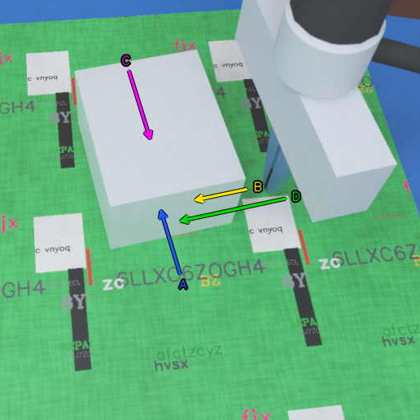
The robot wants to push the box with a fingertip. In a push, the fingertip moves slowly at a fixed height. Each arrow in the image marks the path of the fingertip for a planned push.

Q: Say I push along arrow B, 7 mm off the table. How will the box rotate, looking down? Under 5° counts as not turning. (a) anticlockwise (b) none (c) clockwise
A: c
